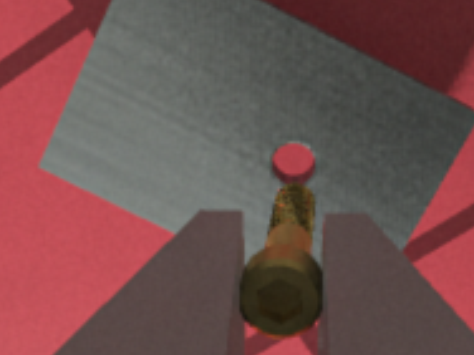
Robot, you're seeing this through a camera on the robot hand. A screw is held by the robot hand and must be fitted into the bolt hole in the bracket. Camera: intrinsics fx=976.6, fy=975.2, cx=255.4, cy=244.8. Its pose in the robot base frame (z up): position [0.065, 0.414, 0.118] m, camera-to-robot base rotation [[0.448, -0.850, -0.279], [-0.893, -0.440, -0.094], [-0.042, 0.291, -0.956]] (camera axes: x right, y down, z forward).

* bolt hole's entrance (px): [293, 165]
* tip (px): [295, 201]
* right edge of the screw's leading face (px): [315, 202]
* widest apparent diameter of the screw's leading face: 41 px
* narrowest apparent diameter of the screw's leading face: 39 px
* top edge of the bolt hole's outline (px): [293, 144]
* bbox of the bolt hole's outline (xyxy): [272, 144, 315, 186]
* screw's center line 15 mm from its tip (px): [287, 251]
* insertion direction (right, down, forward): [0.04, -0.29, 0.96]
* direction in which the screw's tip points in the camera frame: [0.08, -0.31, 0.95]
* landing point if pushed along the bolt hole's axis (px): [295, 177]
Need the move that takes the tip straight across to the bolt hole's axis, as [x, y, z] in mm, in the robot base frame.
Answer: [1.0, 0.8, 0.0]
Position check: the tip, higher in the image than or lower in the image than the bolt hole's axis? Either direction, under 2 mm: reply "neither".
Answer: neither
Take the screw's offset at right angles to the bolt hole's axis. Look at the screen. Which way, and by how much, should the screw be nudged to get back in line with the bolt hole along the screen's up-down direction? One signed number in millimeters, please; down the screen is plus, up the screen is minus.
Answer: -1.3 mm
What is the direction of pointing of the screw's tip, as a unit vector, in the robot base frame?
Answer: [0.04, -0.02, -1.00]
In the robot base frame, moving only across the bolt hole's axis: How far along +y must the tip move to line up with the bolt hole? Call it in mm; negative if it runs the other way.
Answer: 0.8
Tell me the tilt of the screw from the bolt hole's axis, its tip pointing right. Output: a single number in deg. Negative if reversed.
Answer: 2
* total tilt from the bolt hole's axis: 2°
